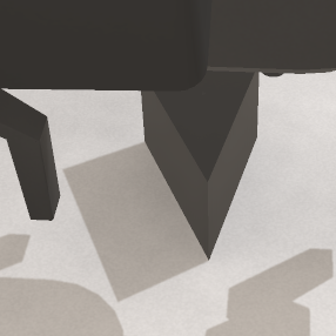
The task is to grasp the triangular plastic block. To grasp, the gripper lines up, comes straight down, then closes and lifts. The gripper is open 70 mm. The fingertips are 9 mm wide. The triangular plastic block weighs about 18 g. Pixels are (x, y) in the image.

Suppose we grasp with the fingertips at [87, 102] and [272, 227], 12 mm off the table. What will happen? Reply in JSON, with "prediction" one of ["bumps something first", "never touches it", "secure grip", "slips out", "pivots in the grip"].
{"prediction": "secure grip"}
